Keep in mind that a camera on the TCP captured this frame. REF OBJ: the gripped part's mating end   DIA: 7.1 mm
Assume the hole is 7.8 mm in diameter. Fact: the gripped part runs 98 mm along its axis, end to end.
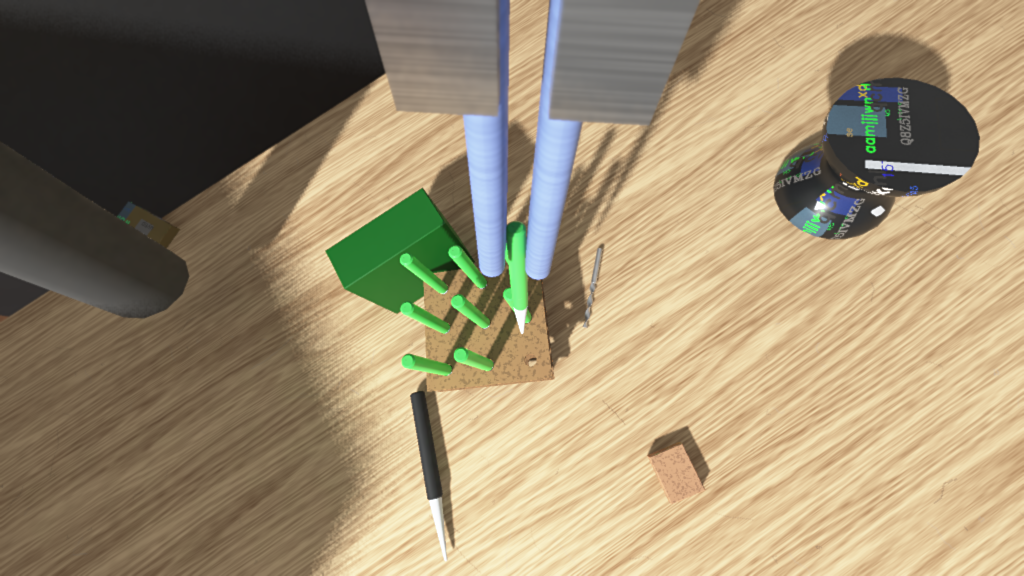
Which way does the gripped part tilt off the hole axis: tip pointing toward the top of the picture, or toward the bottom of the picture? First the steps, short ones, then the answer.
Tip at (522, 332)
50 mm back along its center line: (519, 290)
If it were straight, that would be at (506, 314)
The difference has a component of 24.0 px toward the top of the picture
At about 2.18 px/mm, that's 24.0 / 2.18 = 11.0 mm
Its tail end leans asin(11.0 / 50) = 13° that way, so its tip points toward the bottom of the picture
Answer: down
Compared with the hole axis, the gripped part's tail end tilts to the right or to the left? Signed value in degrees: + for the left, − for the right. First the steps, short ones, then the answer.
Tip at (522, 332)
50 mm back along its center line: (519, 290)
If it were straight, that would be at (506, 314)
The difference has a component of 12.1 px to the right
At about 2.21 px/mm, that's 12.1 / 2.21 = 5.5 mm
Its tail end leans asin(5.5 / 50) = 6° that way, so its tip points to the left
Answer: -6
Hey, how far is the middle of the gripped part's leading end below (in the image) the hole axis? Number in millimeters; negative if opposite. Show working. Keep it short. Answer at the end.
Tip at (522, 332), hole at (530, 360)
Gap along the axis ≈ 31.3 mm
Pushed straight in, it lands at (528, 340)
Its miss has a component of 19.9 px toward the top of the picture
Scale that way ≈ 1.6 px/mm
Offset = 19.9 / 1.6 = 12.4 mm
Answer: -12.4
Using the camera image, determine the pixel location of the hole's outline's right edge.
(536, 360)
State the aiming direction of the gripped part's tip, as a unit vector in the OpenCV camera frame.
[0.04, 0.49, 0.87]
